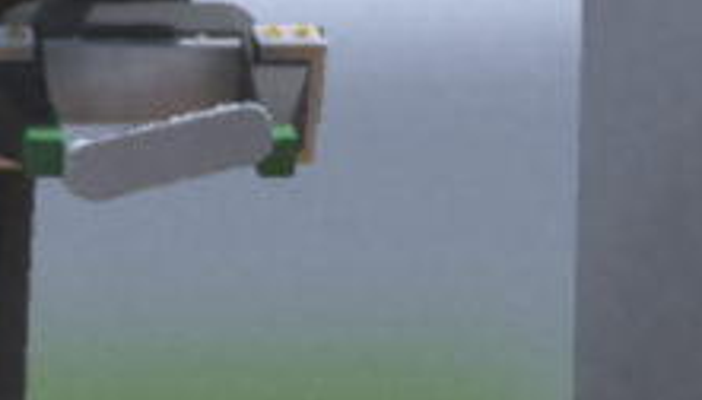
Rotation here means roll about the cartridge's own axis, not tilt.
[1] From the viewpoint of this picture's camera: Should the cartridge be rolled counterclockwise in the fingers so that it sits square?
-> No
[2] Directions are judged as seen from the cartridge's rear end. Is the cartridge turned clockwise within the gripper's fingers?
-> Yes
